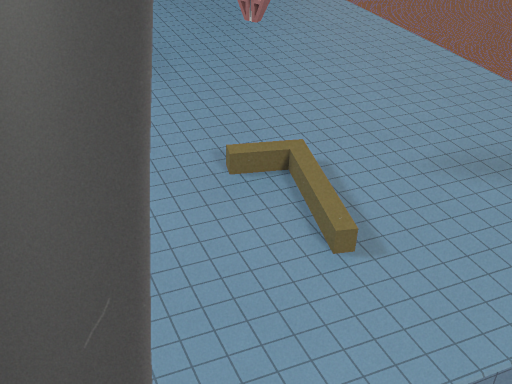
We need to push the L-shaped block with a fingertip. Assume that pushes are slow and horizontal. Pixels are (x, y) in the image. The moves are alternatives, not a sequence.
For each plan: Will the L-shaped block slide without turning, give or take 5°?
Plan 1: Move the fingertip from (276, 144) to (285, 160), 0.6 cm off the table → Yes
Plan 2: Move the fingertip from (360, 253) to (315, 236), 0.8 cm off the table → No
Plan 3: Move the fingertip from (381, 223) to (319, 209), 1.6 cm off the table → No
